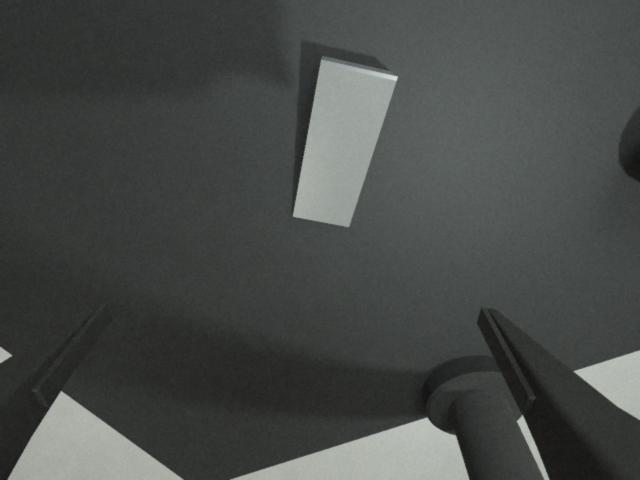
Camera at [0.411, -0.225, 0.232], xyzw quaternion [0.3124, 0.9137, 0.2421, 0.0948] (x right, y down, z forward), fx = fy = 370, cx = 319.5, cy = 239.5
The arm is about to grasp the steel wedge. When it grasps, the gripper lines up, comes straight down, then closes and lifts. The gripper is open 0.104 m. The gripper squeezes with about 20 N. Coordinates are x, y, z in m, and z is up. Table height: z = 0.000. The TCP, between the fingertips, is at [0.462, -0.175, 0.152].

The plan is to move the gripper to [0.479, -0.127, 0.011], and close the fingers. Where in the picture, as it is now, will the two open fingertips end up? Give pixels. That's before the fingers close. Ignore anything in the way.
[260, 226] and [414, 227]

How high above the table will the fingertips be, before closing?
0.011 m

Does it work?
No.
